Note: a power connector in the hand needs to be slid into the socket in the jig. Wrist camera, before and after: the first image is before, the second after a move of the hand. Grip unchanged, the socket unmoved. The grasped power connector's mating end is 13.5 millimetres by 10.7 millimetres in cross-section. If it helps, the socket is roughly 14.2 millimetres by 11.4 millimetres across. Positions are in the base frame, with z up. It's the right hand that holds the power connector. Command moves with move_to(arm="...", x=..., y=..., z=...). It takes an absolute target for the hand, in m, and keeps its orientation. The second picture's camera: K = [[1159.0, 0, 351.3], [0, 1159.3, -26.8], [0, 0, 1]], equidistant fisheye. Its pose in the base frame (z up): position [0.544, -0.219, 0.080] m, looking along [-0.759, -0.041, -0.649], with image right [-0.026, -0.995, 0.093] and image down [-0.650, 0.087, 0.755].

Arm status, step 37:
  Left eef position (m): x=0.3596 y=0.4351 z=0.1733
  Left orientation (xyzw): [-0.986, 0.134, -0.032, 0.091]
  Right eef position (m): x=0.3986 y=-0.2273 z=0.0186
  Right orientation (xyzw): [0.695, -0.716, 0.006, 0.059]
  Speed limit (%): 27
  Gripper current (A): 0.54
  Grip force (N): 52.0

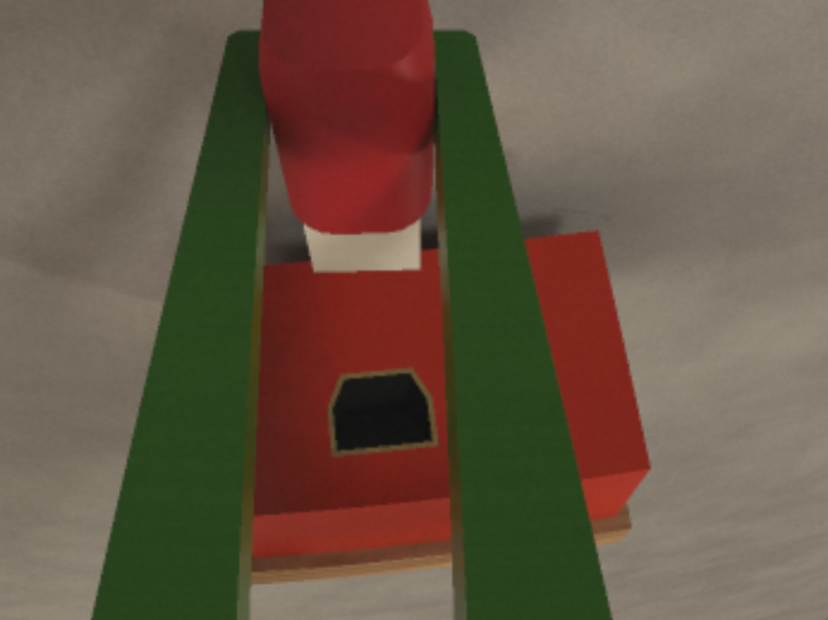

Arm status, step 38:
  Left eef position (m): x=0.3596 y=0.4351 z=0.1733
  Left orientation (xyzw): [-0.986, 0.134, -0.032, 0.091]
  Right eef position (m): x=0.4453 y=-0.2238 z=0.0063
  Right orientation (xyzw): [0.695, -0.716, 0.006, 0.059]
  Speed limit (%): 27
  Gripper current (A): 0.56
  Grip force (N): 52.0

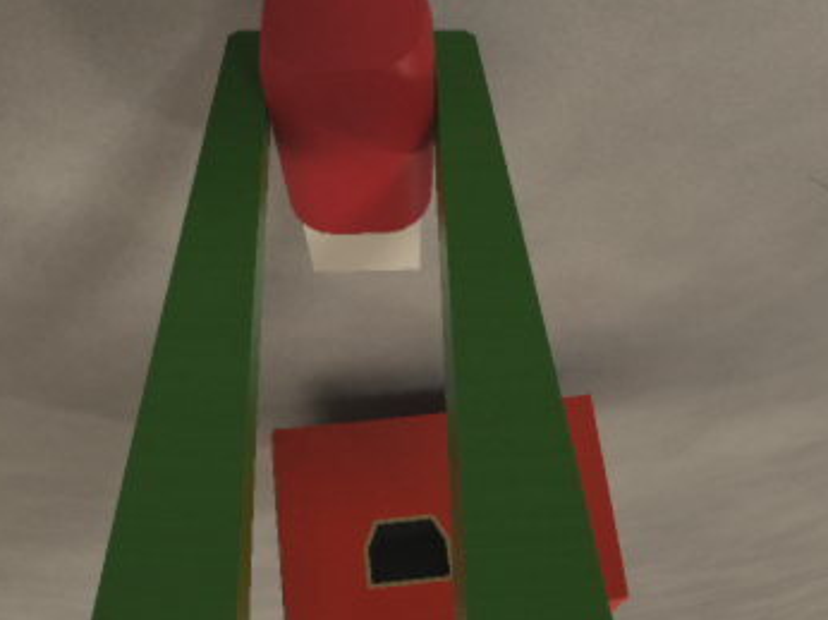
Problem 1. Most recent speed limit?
27%

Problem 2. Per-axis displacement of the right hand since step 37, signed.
x=0.0467 y=0.0035 z=-0.0123
